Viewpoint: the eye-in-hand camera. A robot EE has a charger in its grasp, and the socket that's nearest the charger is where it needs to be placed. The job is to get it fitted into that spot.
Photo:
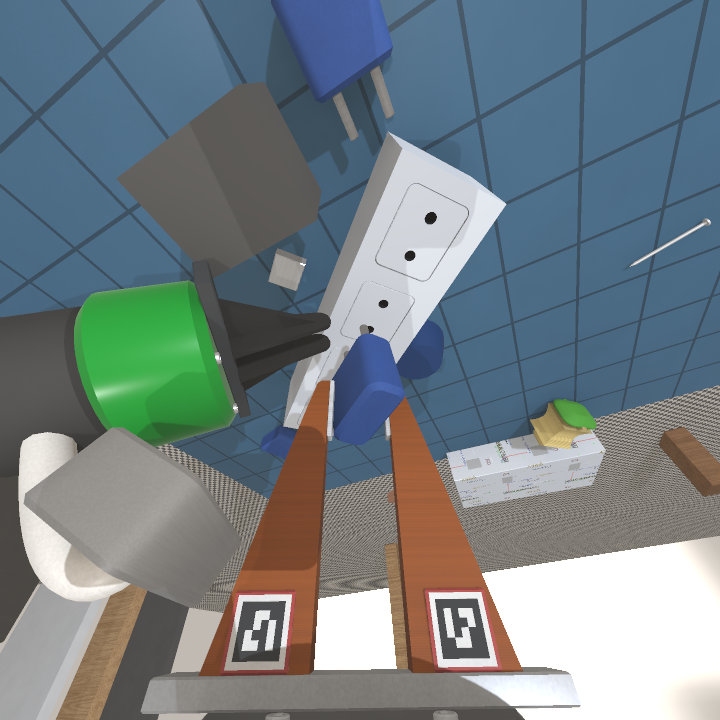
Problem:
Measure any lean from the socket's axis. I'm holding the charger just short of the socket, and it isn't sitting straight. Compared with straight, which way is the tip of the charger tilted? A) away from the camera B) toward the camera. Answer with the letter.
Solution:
A
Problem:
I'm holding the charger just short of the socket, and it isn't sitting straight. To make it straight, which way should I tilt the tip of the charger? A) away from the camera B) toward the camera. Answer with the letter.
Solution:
B
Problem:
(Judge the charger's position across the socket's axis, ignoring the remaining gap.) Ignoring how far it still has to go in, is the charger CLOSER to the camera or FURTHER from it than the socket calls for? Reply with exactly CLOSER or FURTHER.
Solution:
FURTHER
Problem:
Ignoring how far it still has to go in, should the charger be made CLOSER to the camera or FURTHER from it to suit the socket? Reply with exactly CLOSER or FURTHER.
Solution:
CLOSER
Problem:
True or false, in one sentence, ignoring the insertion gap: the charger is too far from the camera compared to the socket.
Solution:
True, it is too far from the camera.
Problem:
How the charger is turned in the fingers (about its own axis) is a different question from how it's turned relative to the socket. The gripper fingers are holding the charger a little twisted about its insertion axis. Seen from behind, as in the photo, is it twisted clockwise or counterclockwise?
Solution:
Clockwise
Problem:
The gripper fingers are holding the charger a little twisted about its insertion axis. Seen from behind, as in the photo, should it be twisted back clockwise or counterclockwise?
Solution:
Counterclockwise
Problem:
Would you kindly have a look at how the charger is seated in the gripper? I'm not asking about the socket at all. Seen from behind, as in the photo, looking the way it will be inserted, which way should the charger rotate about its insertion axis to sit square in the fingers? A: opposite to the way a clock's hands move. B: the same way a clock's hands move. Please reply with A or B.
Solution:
A
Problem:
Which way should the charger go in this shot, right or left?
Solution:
It should go right.
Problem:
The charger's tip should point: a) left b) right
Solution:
b
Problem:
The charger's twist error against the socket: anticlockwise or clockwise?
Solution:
The twist error is clockwise.
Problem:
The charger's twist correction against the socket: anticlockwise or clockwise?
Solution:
The twist correction is anticlockwise.
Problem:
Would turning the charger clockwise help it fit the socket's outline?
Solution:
No.
